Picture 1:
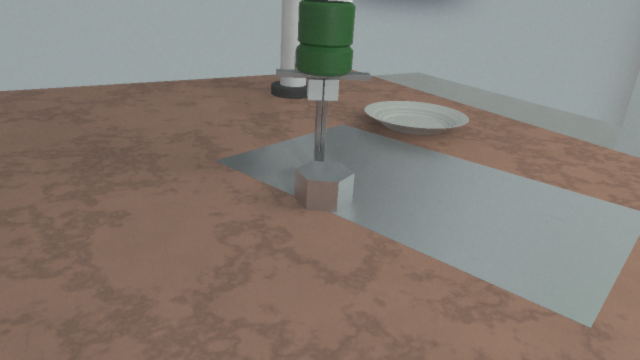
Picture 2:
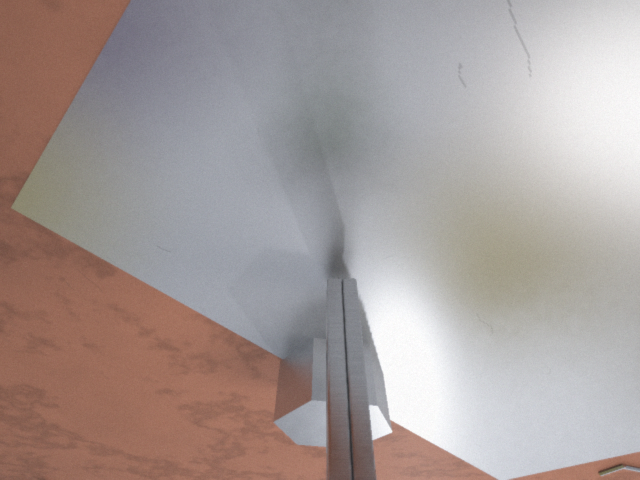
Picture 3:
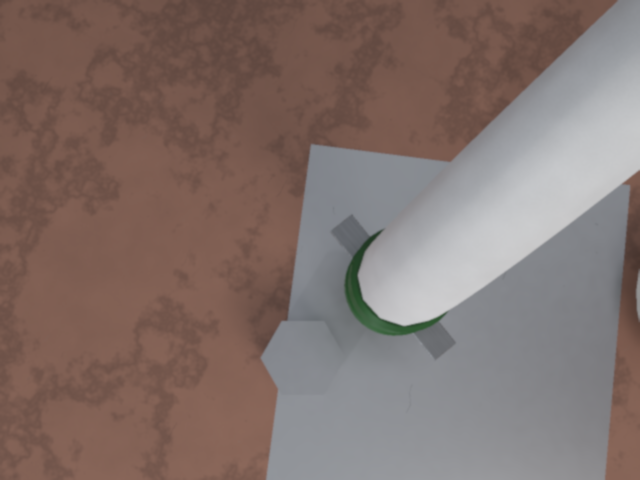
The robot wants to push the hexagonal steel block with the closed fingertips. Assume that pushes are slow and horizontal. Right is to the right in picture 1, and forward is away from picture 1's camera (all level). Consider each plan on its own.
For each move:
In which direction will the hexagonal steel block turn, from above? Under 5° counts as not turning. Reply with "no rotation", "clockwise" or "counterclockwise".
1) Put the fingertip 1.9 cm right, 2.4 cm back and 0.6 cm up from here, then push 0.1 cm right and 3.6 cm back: clockwise
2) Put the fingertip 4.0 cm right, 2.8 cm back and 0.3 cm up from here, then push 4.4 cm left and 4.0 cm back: counterclockwise
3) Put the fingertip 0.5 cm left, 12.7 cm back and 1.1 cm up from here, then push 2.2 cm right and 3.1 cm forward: counterclockwise
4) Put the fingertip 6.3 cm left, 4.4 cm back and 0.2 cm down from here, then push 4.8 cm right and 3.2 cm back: counterclockwise
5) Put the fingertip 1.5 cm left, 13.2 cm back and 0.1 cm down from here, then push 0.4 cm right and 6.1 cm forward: clockwise
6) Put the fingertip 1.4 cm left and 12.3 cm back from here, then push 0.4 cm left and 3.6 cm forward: clockwise
